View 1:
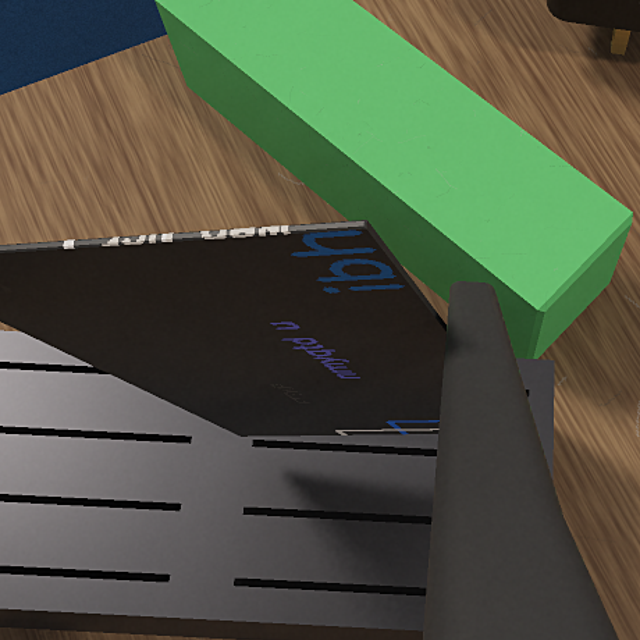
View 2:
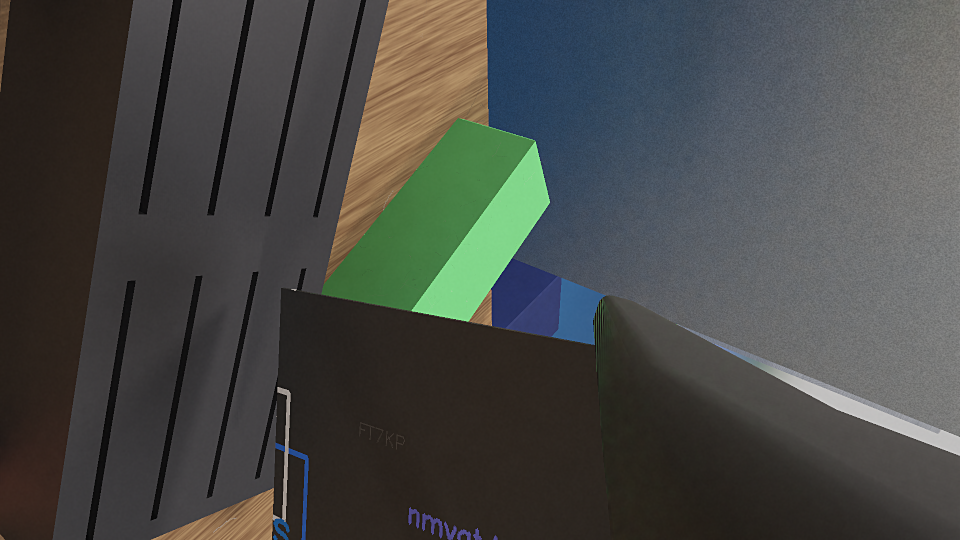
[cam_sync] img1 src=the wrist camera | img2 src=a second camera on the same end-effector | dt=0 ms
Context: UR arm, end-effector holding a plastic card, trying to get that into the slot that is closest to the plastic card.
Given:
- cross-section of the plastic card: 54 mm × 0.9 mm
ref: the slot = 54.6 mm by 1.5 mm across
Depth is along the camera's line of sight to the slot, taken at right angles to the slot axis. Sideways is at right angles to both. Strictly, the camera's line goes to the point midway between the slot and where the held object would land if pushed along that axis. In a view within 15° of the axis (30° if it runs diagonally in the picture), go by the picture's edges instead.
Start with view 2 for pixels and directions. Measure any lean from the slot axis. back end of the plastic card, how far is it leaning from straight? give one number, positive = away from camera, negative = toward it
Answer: -13°
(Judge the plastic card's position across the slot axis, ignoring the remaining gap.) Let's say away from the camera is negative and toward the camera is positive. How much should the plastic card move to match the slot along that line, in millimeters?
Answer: -2 mm
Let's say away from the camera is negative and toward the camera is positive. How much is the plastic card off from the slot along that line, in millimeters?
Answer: +2 mm
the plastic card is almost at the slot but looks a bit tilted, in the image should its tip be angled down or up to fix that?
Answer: its tip should be angled up.
